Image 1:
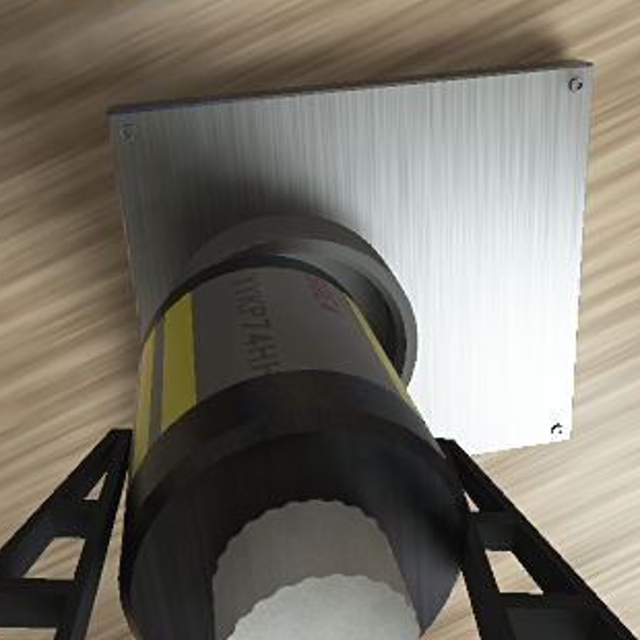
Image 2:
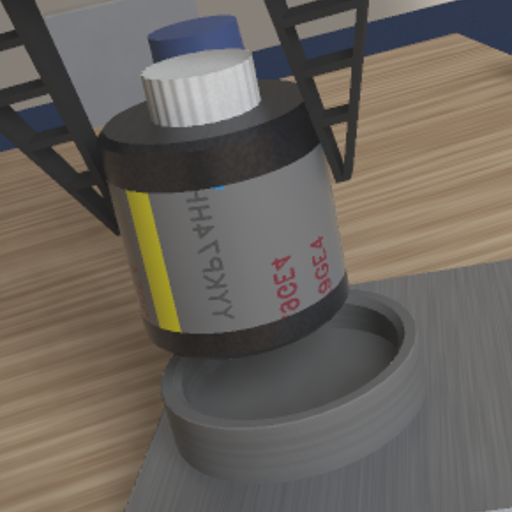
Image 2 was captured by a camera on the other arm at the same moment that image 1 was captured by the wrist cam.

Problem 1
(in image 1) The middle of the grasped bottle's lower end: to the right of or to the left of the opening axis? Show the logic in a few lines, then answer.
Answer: Leading end at (255, 356), opening at (291, 358)
Gap along the axis ≈ 9.6 mm
Pushed straight in, it lands at (252, 335)
Its miss has a component of 34.2 px left
Scale that way ≈ 3.79 px/mm
Offset = 34.2 / 3.79 = 9.0 mm
Answer: Left
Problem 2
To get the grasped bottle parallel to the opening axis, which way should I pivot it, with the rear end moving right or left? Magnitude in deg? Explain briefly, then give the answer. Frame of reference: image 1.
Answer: Leading end at (255, 356)
50 mm back along its center line: (293, 530)
If it were straight, that would be at (283, 534)
The difference has a component of 11.0 px right
At about 6.03 px/mm, that's 11.0 / 6.03 = 1.8 mm
Its rear end leans asin(1.8 / 50) = 2° that way, so its leading end points left
Answer: 2° left
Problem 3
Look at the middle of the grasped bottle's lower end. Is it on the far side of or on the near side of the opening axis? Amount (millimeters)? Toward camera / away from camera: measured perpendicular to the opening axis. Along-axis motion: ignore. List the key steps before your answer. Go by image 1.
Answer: Image 1: leading end at (255, 356), opening at (291, 358)
Image 2: leading end at (249, 309), opening at (289, 350)
Let g be the gap along the axis, d the offset away from image 1's camera, and s the offset to the right in image 1
s ≈ -9.0 mm
In image 1 it looks -2.7 mm out along the axis: 0.58 g + 0.81 d + 0.04 s = -2.7
In image 2 it looks 13.5 mm out along the axis: 0.88 g - 0.47 d - 0.06 s = 13.5
Solving: g = 9.5 mm, d = -9.7 mm
Answer: 9.7 mm to the near side
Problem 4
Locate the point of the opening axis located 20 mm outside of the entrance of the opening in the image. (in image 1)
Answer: (304, 409)
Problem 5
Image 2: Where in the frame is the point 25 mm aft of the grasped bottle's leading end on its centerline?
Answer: (231, 226)
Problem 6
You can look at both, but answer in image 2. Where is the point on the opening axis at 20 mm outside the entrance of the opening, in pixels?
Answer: (272, 284)
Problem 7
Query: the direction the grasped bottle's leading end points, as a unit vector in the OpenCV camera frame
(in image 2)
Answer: [0.14, 0.93, 0.35]
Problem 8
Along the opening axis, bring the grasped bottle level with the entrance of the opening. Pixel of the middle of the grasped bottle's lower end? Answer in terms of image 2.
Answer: (257, 340)
